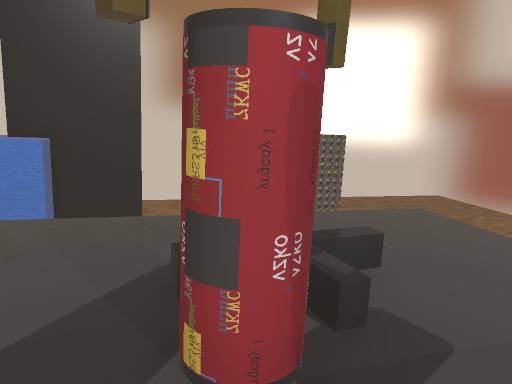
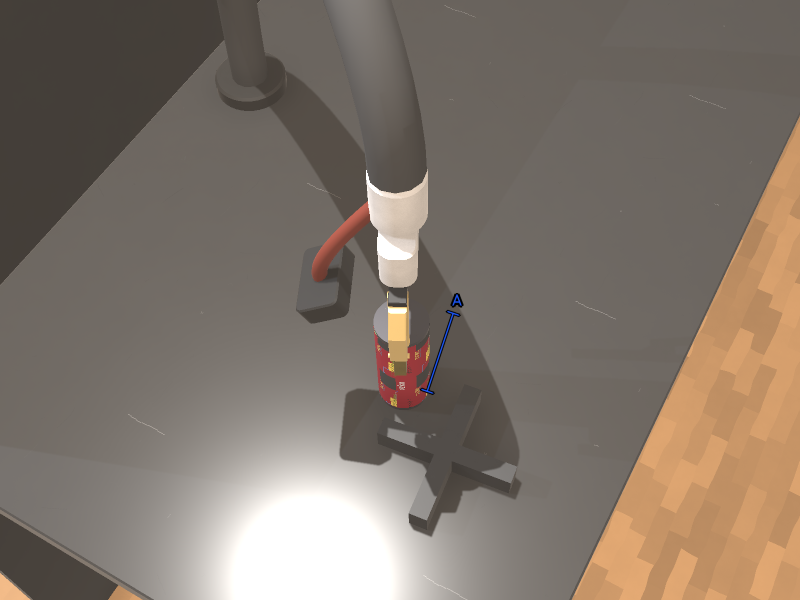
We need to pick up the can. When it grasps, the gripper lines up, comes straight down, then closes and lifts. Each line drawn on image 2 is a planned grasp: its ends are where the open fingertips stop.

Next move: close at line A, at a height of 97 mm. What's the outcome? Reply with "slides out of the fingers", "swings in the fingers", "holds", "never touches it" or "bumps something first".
never touches it
